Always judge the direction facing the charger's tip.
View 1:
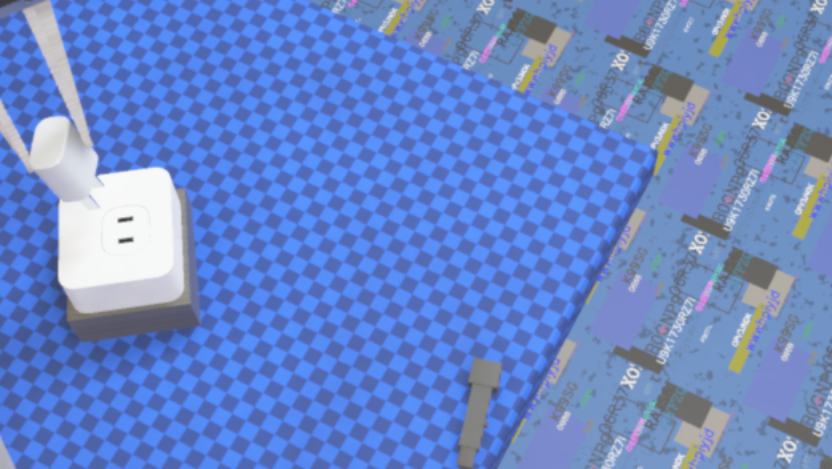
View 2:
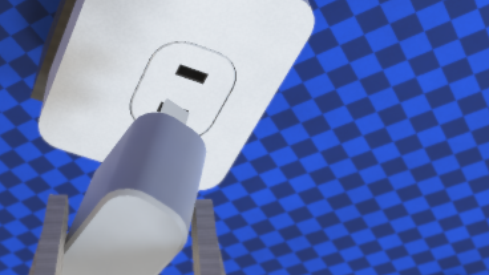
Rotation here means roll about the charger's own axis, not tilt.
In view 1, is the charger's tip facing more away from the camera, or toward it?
away
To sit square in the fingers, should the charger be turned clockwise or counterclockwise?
clockwise
